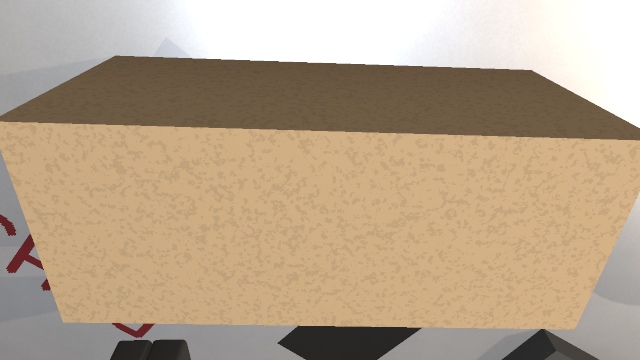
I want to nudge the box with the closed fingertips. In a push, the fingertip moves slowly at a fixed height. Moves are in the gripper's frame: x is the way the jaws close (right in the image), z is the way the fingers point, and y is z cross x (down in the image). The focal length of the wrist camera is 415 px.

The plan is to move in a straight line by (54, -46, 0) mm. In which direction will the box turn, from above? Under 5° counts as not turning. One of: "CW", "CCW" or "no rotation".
no rotation
